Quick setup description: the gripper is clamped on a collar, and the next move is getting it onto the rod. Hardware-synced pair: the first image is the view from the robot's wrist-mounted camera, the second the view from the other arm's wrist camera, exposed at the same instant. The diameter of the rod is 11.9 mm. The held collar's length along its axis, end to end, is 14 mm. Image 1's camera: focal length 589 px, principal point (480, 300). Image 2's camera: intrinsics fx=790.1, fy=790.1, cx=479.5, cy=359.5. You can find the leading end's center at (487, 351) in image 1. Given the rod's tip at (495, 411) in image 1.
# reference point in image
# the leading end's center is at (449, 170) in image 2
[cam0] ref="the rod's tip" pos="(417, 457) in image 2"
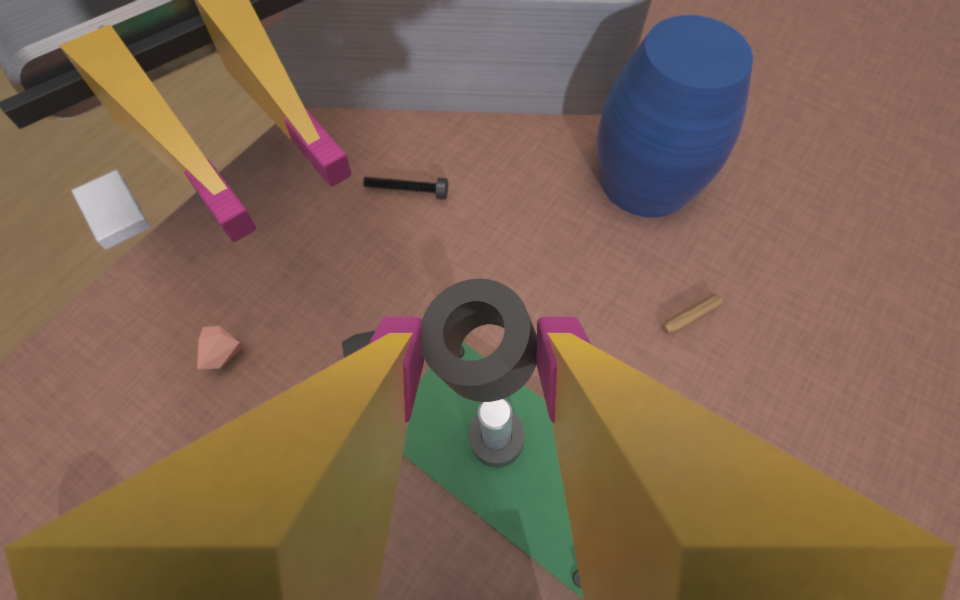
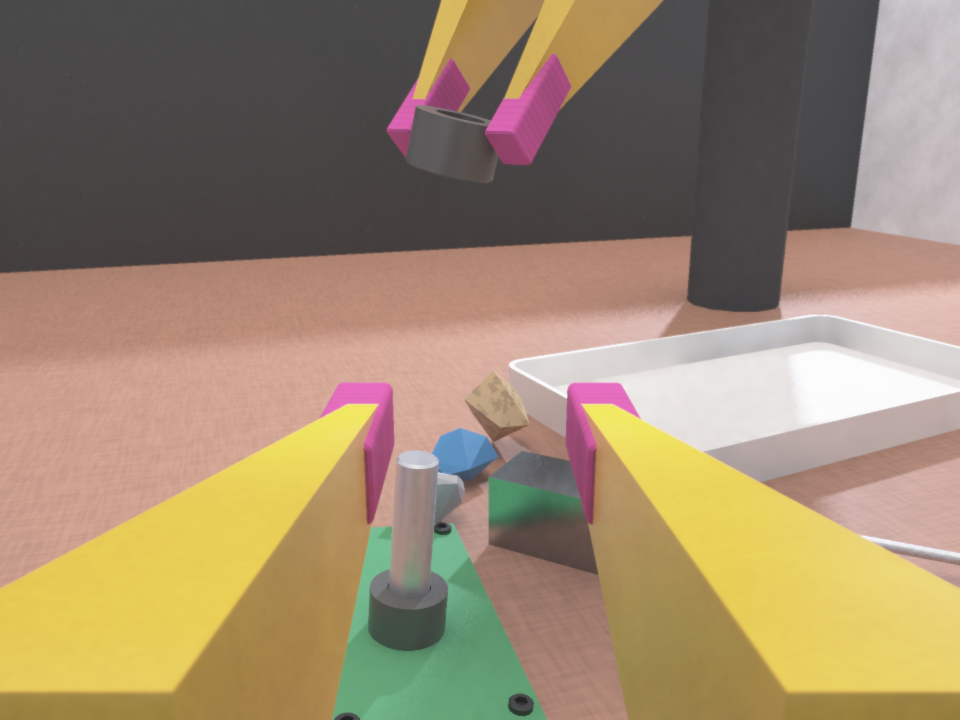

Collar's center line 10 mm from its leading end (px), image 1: (477, 336)
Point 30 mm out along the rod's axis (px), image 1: (493, 389)
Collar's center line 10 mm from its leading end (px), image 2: (457, 130)
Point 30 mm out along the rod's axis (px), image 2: (424, 353)
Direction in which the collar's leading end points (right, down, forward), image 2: [-0.23, 0.90, 0.37]
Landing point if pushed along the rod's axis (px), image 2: (429, 454)
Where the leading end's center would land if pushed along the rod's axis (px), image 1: (493, 424)
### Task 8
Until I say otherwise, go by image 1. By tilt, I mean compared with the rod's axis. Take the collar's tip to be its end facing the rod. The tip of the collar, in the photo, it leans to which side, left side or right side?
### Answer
right
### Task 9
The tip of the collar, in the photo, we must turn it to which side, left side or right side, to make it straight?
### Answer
left
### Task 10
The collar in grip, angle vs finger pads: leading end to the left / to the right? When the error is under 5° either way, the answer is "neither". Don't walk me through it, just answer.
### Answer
Right
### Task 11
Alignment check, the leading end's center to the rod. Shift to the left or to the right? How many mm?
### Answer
0.5 mm right
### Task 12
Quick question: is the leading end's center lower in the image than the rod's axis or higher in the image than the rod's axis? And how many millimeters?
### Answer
4.4 mm lower
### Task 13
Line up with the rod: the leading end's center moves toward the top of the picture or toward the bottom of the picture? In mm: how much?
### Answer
4.4 mm up
